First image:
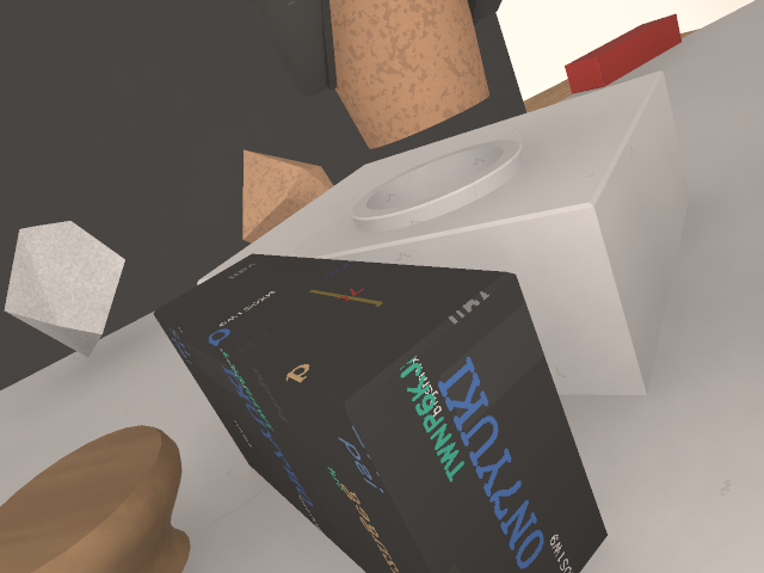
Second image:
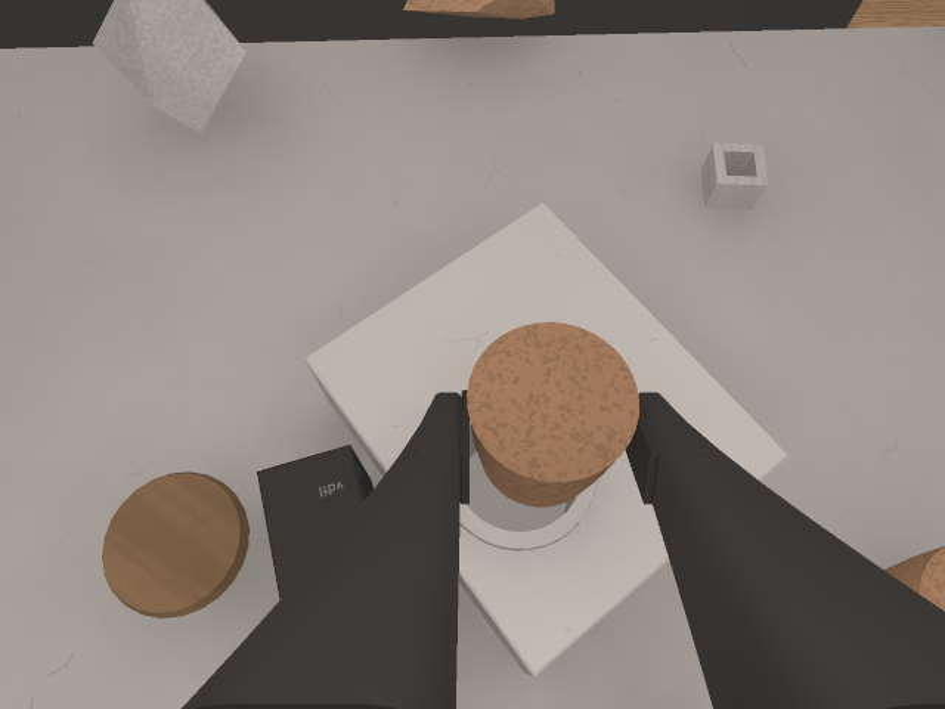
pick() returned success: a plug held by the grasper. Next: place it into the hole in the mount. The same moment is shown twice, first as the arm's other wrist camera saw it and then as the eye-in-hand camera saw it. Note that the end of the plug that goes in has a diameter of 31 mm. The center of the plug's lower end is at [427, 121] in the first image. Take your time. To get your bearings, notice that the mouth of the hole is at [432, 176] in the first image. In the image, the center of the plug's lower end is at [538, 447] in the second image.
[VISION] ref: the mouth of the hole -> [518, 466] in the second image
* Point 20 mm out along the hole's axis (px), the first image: [397, 86]
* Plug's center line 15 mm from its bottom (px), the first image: [400, 52]
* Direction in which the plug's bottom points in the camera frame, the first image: [0.40, 0.86, 0.31]
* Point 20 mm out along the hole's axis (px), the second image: [524, 443]
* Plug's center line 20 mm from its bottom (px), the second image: [547, 417]
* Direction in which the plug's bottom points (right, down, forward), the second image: [0.00, 0.44, 0.90]
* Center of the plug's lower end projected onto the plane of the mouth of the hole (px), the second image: [535, 459]
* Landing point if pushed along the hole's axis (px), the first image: [445, 168]
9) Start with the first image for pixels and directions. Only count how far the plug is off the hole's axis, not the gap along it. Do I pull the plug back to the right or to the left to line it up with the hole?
left
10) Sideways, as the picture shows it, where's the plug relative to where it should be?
Too far right
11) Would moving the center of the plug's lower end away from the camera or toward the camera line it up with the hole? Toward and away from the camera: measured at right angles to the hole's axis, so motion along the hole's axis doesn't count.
Toward
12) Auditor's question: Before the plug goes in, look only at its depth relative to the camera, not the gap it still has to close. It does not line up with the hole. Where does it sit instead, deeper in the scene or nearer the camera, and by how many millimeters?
Deeper in the scene, 3.1 mm
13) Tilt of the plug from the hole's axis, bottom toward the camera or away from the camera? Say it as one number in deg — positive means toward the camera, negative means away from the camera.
2.2
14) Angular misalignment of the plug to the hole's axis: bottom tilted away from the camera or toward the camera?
Toward
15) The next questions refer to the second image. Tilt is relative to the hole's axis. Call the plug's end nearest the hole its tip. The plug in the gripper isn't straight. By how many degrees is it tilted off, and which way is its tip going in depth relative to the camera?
2.3°, tip toward the camera
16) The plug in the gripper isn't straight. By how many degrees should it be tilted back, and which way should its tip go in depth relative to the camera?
2.3°, tip away from the camera
